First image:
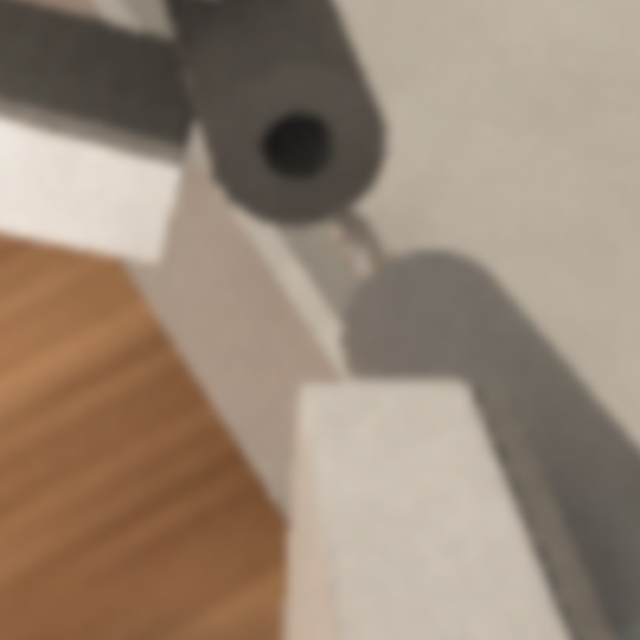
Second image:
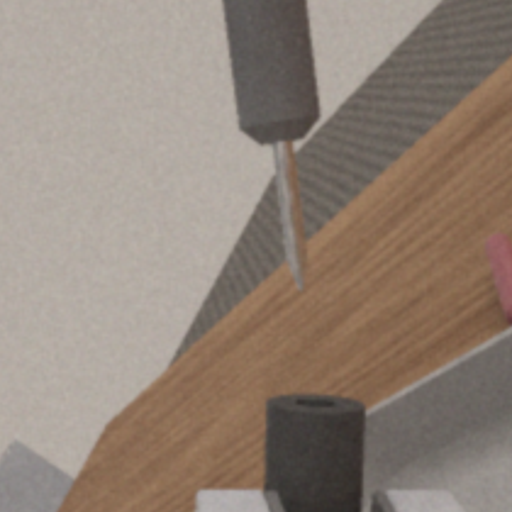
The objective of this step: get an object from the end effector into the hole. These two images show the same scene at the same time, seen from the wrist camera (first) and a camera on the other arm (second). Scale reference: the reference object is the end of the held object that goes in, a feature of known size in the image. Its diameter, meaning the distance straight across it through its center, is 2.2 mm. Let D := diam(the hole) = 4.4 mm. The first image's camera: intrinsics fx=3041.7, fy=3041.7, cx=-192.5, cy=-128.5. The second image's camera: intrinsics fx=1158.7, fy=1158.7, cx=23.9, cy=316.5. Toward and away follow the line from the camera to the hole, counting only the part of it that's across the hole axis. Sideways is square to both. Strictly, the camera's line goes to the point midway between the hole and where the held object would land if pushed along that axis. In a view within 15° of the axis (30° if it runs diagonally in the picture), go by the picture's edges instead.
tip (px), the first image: (336, 211)
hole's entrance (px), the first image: (298, 146)
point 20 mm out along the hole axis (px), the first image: (356, 312)
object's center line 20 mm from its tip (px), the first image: (438, 348)
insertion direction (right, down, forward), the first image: [0.00, -0.35, 0.94]
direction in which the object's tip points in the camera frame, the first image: [-0.08, -0.22, 0.97]
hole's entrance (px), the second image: (315, 403)
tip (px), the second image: (301, 291)
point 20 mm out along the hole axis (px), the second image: (321, 217)
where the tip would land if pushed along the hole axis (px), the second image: (298, 403)
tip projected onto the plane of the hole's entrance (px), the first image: (302, 116)
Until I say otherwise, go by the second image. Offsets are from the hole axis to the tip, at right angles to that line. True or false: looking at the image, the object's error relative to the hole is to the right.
False
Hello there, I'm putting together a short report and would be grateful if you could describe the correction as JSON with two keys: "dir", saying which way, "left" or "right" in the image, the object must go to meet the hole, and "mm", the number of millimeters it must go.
{"dir": "right", "mm": 1.8}
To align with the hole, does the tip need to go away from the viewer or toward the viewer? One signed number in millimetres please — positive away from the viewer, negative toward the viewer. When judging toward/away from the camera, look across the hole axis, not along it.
0.7
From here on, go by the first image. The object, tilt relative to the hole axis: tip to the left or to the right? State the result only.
left
